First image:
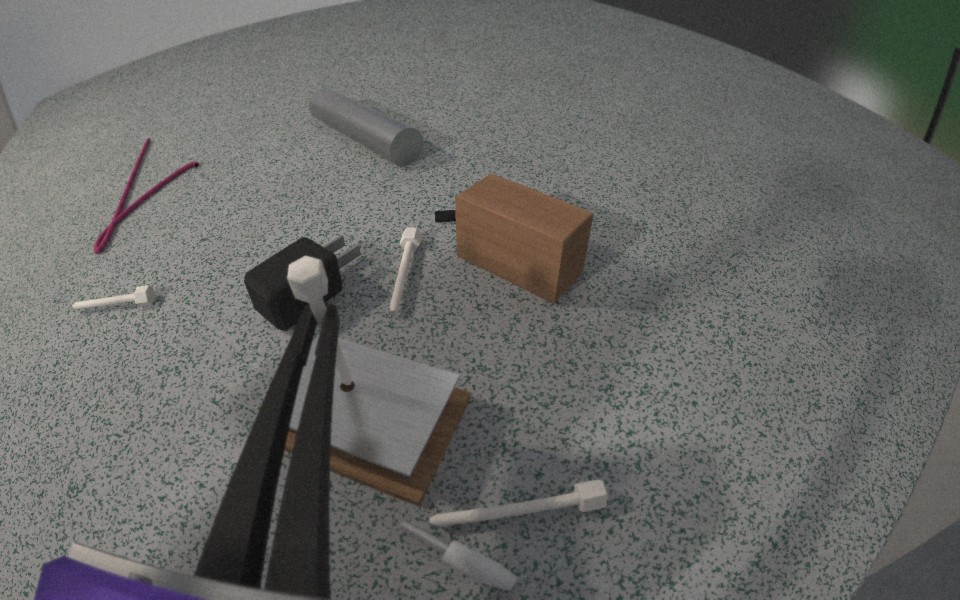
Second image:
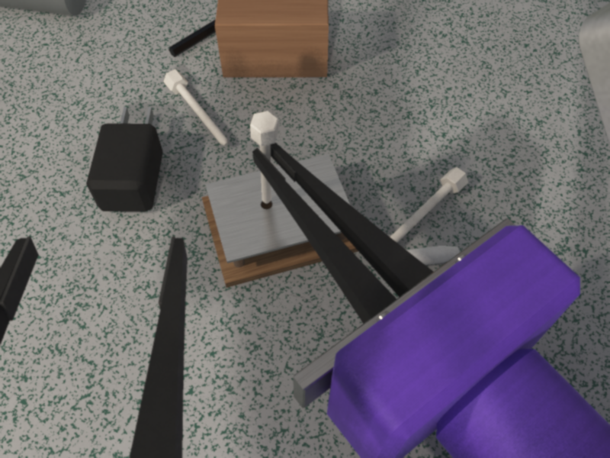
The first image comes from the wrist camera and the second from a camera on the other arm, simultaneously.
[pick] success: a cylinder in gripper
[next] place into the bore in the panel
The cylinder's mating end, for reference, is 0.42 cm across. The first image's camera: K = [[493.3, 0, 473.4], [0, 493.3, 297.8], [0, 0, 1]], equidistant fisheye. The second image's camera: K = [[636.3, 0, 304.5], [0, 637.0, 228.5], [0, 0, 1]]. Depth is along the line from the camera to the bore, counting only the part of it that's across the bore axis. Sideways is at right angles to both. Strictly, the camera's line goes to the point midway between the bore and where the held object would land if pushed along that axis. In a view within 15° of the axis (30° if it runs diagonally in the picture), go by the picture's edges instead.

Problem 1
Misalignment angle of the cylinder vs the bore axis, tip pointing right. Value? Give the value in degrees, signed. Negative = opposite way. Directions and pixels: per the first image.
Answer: 3
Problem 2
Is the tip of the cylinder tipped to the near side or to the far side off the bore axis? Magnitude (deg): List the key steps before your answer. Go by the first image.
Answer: If it were straight, the cylinder would be seen about 39° from end-on
It's seen about 34° from end-on
Its tail end leans 39 - 34 = 5° to the near side, so its tip points to the far side
Answer: 5° to the far side
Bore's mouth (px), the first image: (347, 385)
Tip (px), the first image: (348, 382)
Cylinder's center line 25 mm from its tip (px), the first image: (331, 342)
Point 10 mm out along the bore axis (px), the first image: (341, 368)
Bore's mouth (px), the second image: (266, 204)
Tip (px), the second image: (266, 201)
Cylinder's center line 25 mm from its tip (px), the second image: (265, 171)
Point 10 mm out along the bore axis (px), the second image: (265, 191)
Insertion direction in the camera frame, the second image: [0.01, 0.54, 0.84]
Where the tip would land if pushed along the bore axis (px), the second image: (266, 203)
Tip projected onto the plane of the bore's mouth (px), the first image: (348, 384)
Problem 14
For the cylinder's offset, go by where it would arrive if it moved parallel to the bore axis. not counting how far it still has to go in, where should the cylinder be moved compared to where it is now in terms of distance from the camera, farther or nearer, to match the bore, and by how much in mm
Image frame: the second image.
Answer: nearer, 0.7 mm
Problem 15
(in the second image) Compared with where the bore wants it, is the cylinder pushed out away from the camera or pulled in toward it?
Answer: Pushed out
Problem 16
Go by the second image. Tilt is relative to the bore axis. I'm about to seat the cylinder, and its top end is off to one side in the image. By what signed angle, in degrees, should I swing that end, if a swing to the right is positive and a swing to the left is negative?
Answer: -2°
